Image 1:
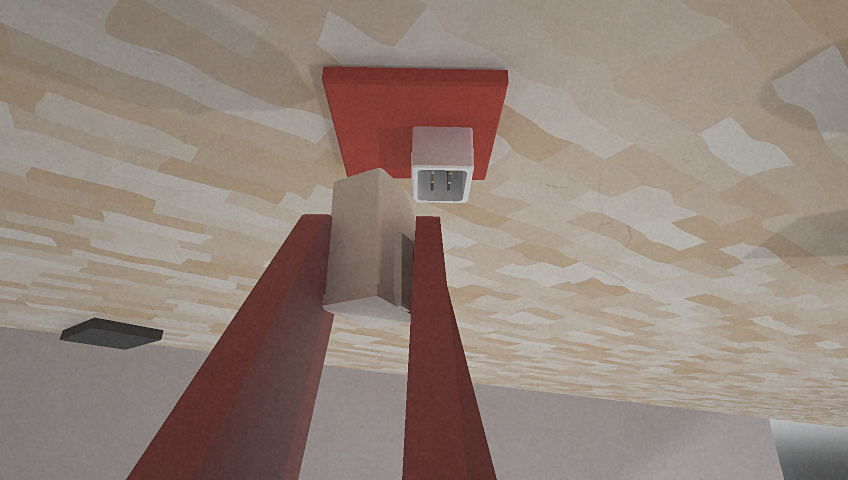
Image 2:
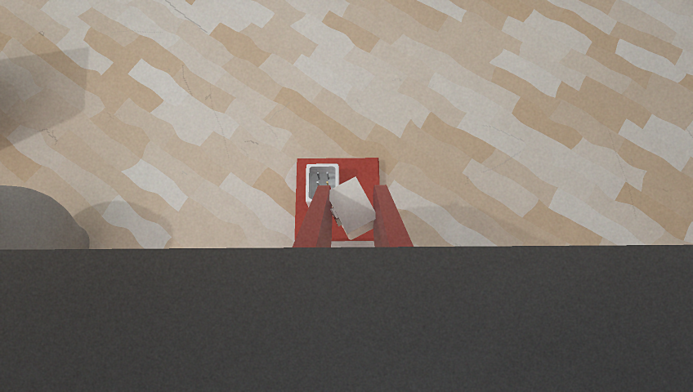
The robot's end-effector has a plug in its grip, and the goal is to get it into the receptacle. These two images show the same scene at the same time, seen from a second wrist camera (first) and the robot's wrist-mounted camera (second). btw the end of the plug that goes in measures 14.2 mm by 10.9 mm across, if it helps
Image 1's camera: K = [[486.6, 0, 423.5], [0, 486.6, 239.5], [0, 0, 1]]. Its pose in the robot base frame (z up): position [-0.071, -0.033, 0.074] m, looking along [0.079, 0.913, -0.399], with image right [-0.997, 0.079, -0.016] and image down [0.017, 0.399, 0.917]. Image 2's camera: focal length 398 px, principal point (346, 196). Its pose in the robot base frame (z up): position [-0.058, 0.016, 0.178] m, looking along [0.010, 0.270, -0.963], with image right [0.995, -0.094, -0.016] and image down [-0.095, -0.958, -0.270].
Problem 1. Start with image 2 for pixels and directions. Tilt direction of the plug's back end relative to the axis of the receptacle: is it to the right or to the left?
Left
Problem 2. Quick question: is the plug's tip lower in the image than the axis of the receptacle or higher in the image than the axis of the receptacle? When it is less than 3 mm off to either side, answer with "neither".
Lower
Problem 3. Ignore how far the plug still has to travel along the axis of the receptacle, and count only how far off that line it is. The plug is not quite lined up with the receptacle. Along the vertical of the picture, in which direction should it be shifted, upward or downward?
Upward
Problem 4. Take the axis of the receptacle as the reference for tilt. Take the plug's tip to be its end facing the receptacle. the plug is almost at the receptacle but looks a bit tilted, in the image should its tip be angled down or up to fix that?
its tip should be angled down.
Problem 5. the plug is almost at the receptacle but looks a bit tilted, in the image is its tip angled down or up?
its tip is angled up.
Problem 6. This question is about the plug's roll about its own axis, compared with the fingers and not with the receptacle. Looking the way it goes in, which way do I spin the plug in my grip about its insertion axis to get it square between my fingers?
Clockwise
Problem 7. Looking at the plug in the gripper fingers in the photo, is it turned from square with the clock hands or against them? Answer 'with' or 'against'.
against
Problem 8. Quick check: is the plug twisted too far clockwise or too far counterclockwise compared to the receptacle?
counterclockwise
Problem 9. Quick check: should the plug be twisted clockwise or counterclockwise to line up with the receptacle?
clockwise
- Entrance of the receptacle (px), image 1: (441, 186)
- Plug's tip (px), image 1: (376, 191)
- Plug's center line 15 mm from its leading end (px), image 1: (373, 262)
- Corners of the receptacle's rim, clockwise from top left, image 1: (417, 169), (467, 170), (462, 201), (417, 200)
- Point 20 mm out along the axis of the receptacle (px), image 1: (440, 265)
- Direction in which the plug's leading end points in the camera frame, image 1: [-0.02, -0.90, 0.43]
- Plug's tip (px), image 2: (353, 218)
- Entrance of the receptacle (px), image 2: (322, 182)
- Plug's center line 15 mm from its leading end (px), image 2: (352, 210)
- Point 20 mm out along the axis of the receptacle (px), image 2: (318, 166)
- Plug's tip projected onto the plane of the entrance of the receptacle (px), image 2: (353, 224)
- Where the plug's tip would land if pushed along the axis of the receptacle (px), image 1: (379, 140)
